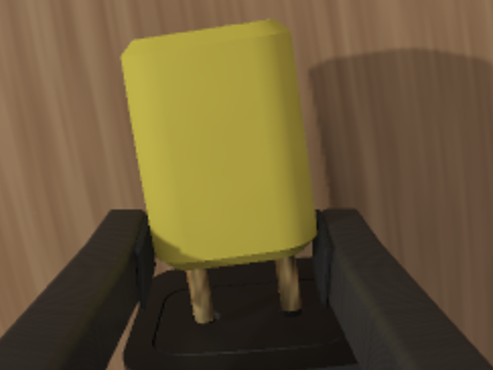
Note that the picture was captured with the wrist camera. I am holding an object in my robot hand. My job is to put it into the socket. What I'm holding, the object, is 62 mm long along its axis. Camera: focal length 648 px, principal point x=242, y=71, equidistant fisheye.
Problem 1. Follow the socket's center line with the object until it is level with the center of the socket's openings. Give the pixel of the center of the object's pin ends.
x=249, y=324
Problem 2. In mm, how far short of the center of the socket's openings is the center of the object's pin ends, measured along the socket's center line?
2.3 mm
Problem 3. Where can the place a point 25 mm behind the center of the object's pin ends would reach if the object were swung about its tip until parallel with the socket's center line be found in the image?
x=238, y=207
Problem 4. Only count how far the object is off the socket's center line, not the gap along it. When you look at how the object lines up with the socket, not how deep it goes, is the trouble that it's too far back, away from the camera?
No
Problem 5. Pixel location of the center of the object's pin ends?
x=248, y=315
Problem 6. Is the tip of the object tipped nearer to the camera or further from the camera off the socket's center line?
nearer
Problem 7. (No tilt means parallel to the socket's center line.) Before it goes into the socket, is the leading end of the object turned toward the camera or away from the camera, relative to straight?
toward
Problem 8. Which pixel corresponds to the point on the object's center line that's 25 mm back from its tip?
x=231, y=207
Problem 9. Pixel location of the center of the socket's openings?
x=249, y=314
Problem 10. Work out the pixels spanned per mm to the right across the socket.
4.5
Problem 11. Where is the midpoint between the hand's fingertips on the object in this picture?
x=233, y=238
